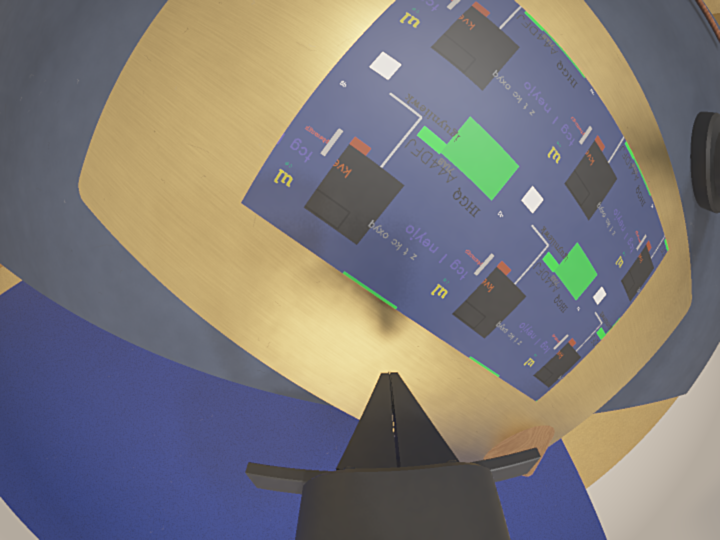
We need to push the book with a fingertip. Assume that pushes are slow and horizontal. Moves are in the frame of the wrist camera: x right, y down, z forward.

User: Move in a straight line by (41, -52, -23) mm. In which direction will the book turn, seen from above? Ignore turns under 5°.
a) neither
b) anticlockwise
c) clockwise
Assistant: a

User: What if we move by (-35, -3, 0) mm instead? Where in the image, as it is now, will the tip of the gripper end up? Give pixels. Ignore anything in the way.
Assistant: (324, 371)

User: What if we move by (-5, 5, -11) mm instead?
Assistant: (381, 392)

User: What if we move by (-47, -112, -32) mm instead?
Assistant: (289, 144)

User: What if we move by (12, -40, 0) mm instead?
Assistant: (414, 303)

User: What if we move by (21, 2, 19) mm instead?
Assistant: (420, 367)

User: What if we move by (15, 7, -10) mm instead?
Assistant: (418, 394)
